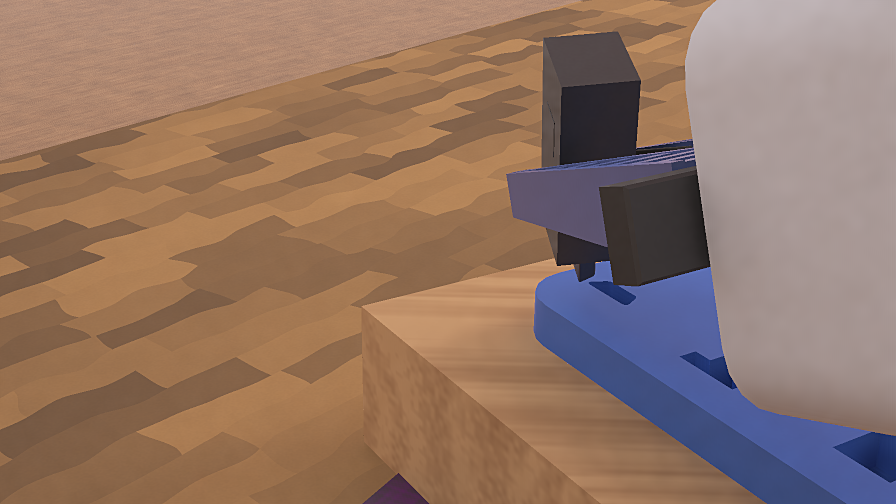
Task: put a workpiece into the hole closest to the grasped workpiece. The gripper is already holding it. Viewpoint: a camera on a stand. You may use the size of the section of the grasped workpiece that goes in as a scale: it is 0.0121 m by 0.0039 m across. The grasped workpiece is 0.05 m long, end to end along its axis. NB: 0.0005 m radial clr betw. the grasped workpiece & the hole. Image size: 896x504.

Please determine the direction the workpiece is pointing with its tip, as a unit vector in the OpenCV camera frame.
[0.03, 0.79, 0.62]
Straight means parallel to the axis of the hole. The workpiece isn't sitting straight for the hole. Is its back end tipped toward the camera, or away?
Toward
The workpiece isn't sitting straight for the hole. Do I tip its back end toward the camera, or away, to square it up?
Away
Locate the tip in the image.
(582, 264)
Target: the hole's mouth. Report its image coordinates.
(614, 291)
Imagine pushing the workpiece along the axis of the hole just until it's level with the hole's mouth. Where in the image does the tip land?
(580, 292)
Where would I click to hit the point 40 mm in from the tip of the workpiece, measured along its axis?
(588, 103)
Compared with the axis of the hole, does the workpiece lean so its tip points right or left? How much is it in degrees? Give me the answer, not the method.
right, 1°
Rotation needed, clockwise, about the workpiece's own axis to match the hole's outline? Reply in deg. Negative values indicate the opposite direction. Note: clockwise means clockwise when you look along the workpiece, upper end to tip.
-25
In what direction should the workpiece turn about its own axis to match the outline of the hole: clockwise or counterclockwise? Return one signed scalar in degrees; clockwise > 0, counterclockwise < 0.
-25
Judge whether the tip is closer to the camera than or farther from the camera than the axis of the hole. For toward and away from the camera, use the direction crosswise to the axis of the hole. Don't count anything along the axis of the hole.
closer
